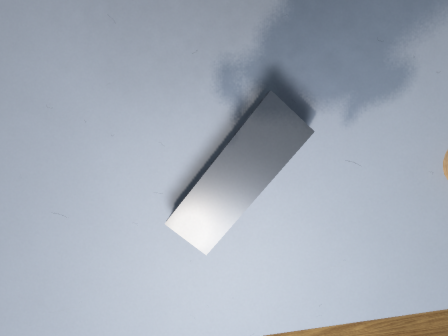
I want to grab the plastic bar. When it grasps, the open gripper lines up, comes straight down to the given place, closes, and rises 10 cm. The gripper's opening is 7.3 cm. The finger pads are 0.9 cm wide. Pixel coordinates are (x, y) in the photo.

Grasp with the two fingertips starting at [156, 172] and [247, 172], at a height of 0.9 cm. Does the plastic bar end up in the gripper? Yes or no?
No
